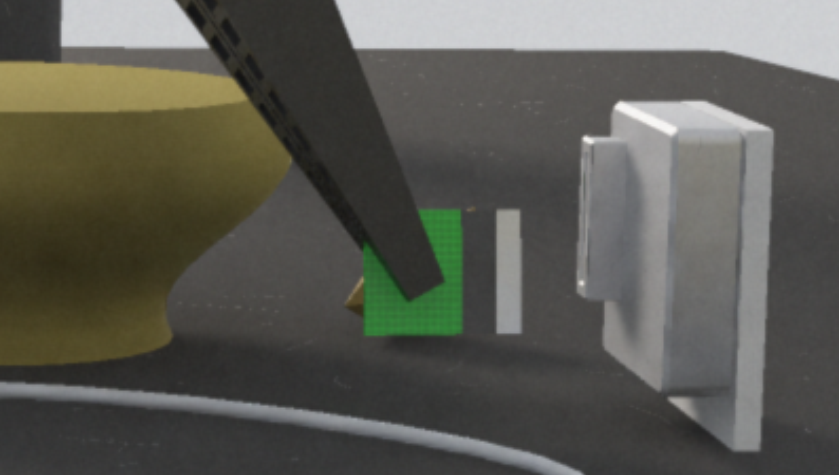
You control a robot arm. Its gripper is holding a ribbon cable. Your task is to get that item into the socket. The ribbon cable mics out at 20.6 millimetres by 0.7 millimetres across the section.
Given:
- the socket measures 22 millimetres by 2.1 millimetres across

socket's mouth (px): (583, 218)
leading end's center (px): (520, 271)
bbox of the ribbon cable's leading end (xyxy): [519, 210, 520, 332]
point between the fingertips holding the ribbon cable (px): (424, 293)
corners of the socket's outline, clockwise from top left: (584, 153), (587, 154), (582, 283), (580, 281)
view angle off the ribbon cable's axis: 78.1 degrees
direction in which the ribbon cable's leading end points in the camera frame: [0.95, 0.01, 0.31]
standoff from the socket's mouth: 11.6 mm
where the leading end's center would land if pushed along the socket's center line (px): (587, 270)
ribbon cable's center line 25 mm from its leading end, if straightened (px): (371, 272)
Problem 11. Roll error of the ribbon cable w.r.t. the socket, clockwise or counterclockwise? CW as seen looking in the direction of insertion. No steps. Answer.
counterclockwise
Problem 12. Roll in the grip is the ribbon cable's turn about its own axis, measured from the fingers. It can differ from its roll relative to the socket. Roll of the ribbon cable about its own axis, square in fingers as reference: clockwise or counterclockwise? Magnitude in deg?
clockwise, 5.9 degrees
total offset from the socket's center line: 9.4 mm
